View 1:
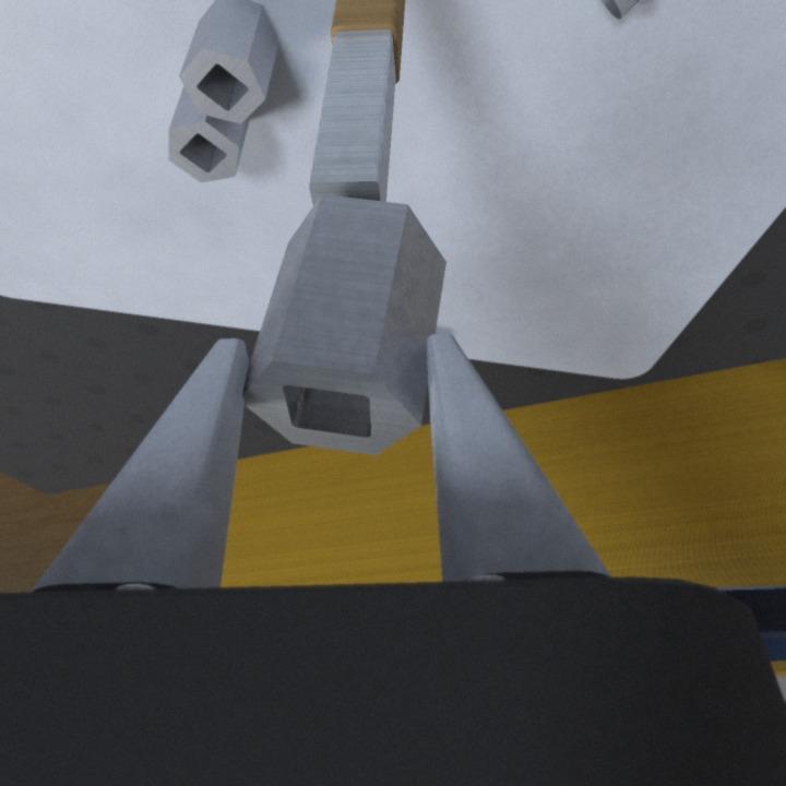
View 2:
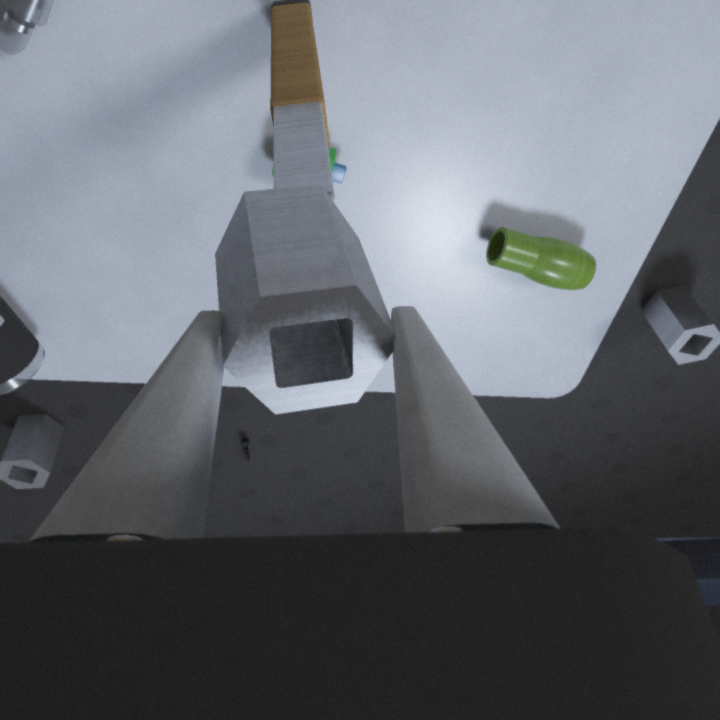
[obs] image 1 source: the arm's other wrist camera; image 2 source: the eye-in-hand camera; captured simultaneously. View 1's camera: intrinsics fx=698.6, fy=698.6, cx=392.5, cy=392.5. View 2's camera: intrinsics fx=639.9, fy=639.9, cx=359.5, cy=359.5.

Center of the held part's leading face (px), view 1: (366, 250)
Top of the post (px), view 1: (347, 209)
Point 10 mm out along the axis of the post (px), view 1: (342, 248)
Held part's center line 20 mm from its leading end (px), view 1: (345, 340)
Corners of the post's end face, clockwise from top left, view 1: (307, 182), (378, 180), (384, 233), (319, 234)
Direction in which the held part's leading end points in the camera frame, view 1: [0.15, -0.84, 0.52]
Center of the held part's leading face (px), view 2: (287, 244)
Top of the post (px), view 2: (307, 221)
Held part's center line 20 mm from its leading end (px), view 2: (301, 303)
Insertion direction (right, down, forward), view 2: [-0.10, -0.68, 0.73]
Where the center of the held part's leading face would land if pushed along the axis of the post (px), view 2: (287, 219)
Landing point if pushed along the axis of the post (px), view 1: (370, 212)
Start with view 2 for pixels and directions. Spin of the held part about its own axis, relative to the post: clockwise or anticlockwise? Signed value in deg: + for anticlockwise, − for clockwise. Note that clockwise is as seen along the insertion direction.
-4.7
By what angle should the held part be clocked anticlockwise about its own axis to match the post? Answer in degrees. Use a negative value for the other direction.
+4.7
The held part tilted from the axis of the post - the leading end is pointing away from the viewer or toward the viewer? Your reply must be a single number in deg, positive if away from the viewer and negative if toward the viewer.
+1.2
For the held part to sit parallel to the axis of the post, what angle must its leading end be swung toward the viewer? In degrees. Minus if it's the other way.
+1.2
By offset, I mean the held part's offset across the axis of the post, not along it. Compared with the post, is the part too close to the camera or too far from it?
Too close
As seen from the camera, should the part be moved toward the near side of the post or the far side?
far
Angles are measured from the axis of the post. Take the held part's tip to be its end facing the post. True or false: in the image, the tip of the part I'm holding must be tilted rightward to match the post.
True
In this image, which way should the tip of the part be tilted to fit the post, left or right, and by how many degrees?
Right, 6.0 degrees
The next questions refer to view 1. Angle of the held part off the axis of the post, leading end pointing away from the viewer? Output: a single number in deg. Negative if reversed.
-1.8
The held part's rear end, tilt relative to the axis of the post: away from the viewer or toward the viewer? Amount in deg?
Away, 1.8 deg
